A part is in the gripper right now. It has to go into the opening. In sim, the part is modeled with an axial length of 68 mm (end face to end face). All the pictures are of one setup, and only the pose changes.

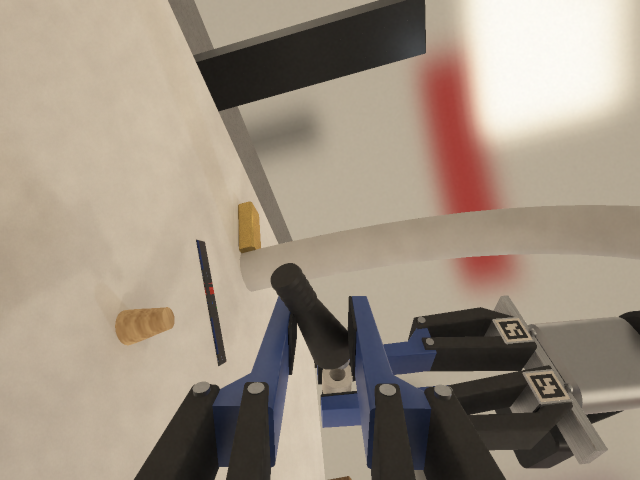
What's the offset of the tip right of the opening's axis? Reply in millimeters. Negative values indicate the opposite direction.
2
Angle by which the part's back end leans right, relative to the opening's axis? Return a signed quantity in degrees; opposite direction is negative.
-21

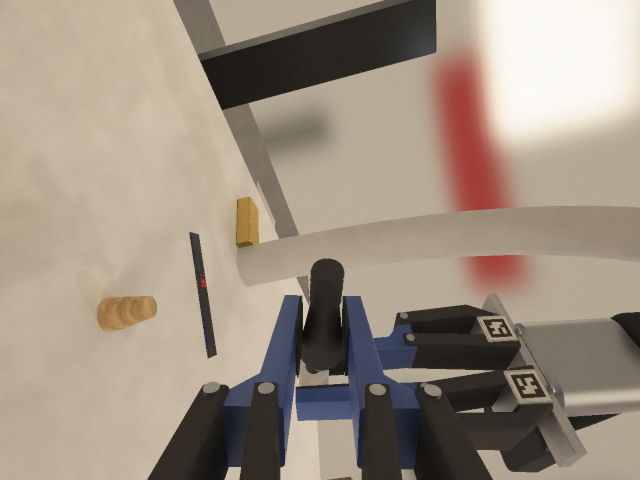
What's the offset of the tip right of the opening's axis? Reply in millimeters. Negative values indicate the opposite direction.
3
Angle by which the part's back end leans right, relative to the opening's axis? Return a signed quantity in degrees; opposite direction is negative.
2

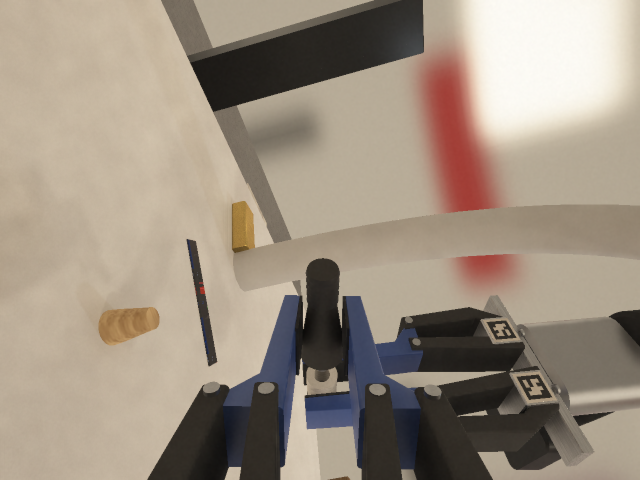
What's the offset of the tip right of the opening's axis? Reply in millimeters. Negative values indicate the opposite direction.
0
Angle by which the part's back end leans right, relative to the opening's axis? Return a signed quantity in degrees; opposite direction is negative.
0

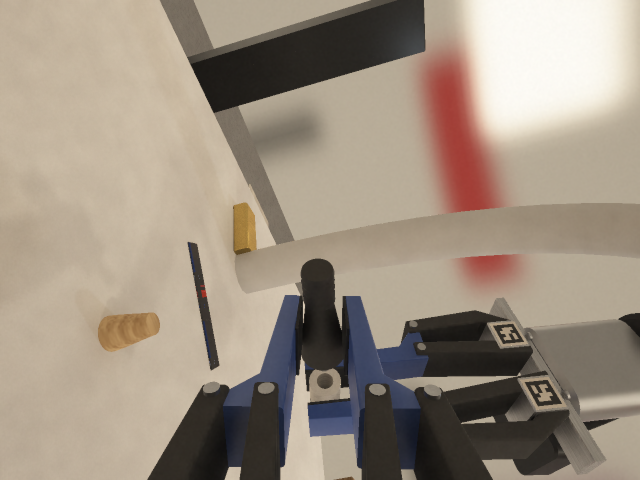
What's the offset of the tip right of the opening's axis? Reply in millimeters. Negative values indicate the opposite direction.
0
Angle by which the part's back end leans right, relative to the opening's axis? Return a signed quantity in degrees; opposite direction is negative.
-2

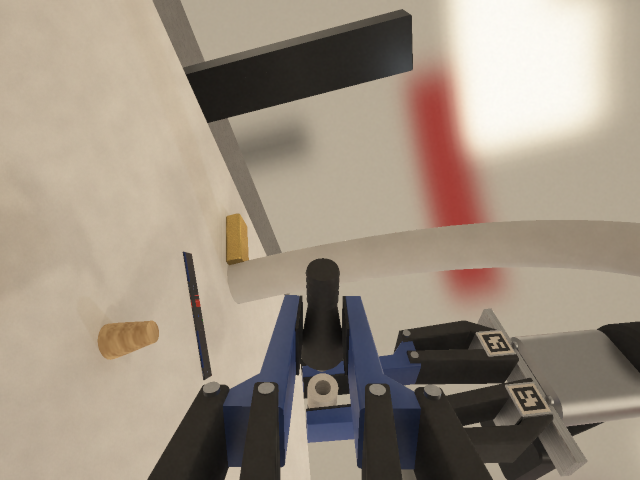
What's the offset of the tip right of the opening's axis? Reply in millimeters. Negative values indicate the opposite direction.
-1
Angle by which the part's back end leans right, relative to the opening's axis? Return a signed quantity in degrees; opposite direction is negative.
-1

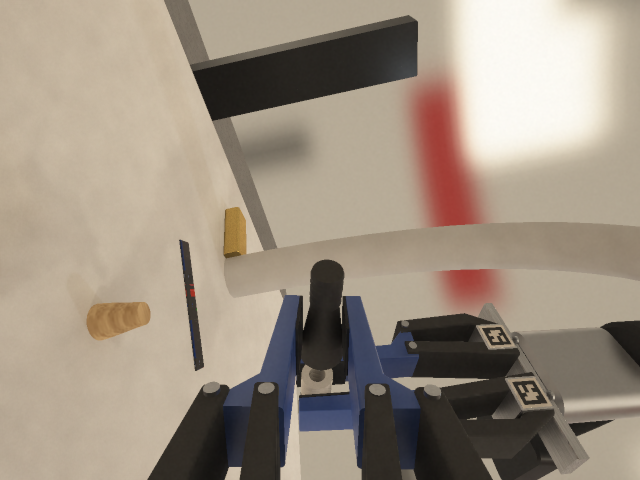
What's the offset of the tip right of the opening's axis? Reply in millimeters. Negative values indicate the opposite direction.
1
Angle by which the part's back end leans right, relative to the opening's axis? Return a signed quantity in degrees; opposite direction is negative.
0

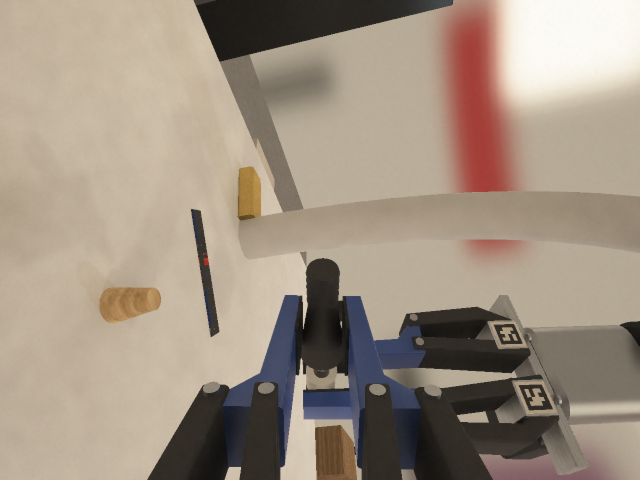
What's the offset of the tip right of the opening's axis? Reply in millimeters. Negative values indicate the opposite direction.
0
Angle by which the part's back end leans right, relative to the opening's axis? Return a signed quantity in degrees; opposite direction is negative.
-2
